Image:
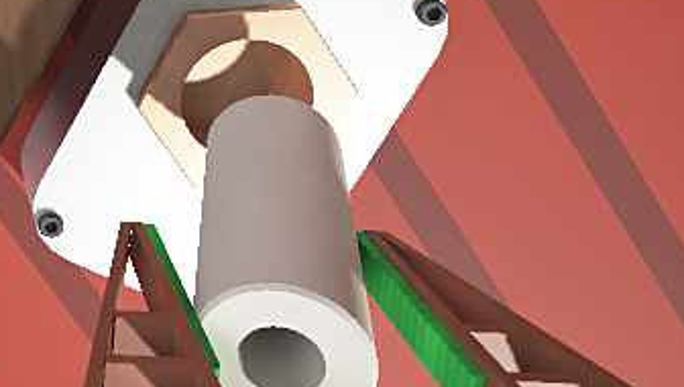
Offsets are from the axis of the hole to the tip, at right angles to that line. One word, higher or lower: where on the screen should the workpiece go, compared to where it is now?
higher

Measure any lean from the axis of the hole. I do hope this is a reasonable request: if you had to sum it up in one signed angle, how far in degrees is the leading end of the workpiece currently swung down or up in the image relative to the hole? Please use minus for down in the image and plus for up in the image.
+3°

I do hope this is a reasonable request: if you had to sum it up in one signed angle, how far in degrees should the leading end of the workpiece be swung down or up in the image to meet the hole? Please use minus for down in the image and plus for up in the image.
-3°

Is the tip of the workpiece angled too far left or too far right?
Too far right

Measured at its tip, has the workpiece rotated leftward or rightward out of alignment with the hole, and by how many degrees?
Rightward, 18°

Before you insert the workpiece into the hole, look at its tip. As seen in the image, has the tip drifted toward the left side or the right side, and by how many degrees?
The right side, 18 degrees

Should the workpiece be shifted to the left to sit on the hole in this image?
Yes
